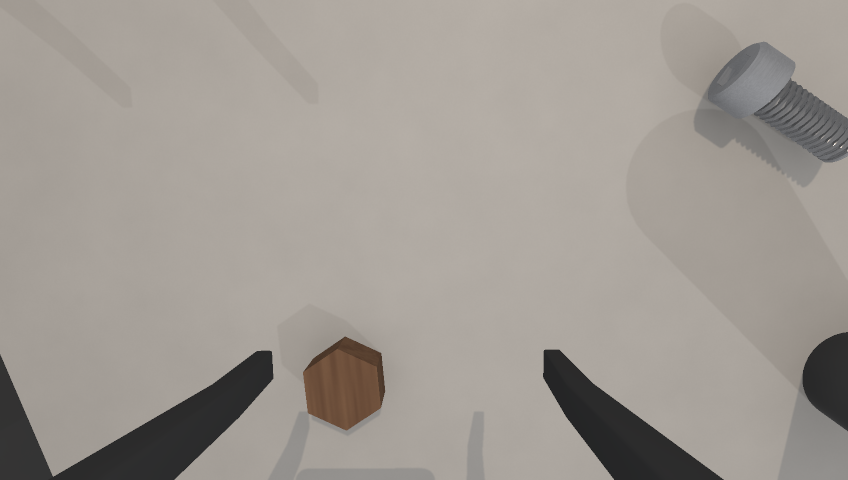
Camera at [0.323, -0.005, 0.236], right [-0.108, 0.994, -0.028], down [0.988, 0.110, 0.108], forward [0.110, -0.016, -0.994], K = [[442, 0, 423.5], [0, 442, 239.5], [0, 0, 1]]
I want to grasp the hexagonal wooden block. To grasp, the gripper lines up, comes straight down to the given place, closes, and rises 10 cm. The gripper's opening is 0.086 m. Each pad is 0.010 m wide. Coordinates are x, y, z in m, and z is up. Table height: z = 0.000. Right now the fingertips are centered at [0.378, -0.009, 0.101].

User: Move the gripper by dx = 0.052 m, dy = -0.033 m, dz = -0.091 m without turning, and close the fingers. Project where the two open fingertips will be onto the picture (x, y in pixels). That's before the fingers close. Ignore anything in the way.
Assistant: [267, 383] and [426, 383]

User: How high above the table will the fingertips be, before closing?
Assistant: 0.010 m

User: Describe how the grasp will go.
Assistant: It's held firmly, and lifts cleanly.
